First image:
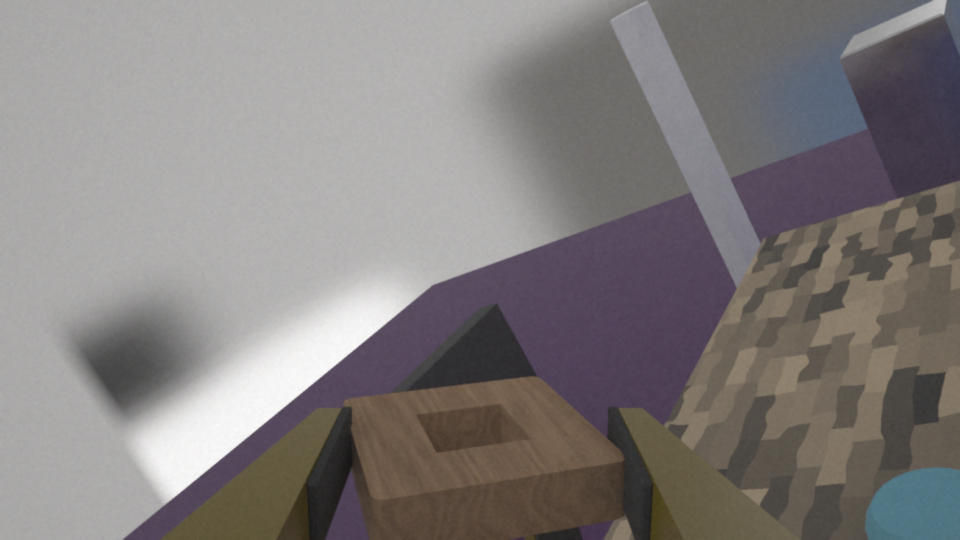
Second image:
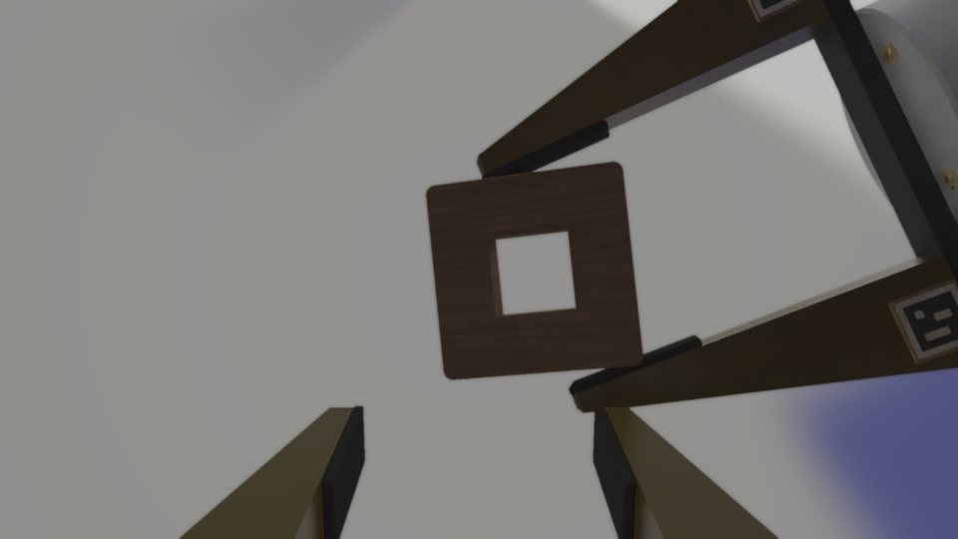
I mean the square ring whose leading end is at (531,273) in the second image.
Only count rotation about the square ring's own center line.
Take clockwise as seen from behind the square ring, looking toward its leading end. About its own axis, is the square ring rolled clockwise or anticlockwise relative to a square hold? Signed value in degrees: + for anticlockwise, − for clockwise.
16.6

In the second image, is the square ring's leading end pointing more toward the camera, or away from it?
Toward

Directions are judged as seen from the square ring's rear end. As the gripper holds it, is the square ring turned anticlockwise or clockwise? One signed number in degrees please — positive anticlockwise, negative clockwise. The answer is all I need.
16.6
